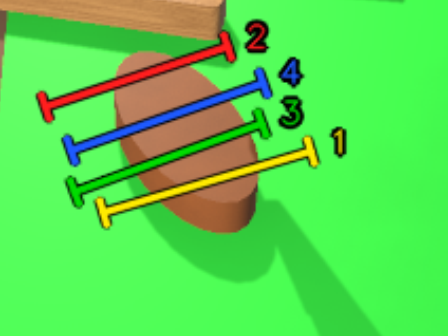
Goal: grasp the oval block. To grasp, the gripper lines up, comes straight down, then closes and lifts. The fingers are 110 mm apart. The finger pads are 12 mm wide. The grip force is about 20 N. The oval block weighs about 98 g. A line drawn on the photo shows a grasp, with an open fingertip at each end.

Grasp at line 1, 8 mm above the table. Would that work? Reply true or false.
true
